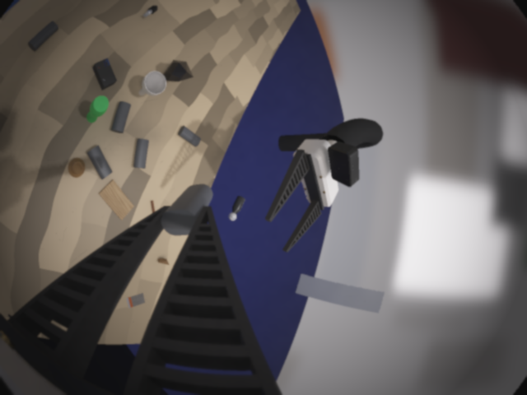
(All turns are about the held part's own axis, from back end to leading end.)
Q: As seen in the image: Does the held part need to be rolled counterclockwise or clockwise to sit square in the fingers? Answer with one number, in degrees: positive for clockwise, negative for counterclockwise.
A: 7

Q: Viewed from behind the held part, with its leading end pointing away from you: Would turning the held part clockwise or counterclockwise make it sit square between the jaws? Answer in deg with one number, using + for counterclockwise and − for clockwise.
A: -7

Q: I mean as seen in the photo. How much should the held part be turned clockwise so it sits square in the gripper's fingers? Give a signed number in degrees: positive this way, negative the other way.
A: 7
